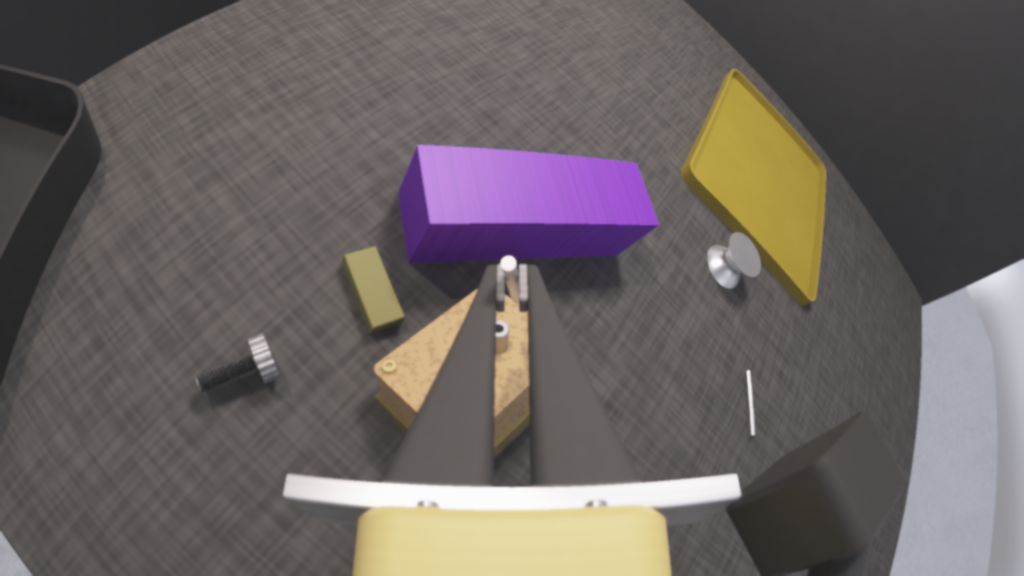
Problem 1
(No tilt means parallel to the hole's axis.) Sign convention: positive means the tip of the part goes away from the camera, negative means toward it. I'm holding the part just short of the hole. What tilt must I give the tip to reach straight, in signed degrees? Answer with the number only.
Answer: -31

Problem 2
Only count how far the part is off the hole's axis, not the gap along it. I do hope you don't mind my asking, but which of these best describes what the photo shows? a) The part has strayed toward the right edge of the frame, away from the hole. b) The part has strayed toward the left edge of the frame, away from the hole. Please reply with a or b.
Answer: a

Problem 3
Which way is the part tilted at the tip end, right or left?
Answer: Right
